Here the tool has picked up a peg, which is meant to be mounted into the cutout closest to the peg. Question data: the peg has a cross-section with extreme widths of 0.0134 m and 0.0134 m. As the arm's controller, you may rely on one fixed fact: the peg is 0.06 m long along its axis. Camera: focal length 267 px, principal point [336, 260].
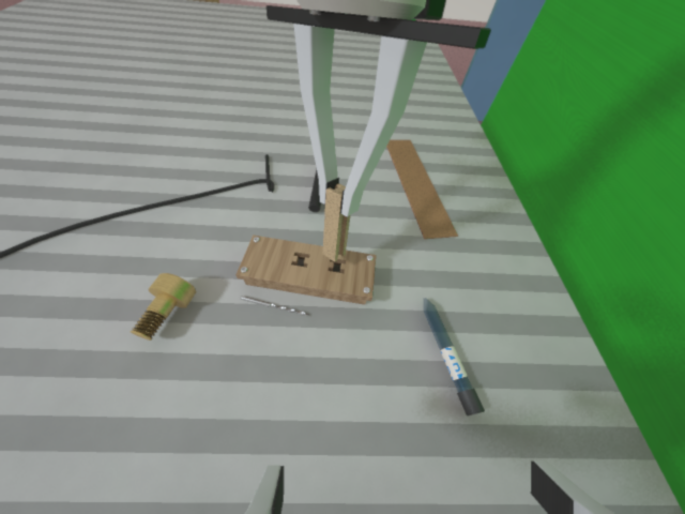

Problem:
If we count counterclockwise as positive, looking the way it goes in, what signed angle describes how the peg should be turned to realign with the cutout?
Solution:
34°
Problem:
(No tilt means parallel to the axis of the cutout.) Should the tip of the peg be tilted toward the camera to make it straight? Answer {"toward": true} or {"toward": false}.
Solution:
{"toward": false}
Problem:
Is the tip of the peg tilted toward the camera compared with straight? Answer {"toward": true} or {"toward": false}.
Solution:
{"toward": true}
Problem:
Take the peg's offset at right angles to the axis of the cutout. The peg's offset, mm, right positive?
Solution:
-4 mm
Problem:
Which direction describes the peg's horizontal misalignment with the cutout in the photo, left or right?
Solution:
Left
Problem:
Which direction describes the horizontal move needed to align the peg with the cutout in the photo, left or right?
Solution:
Right
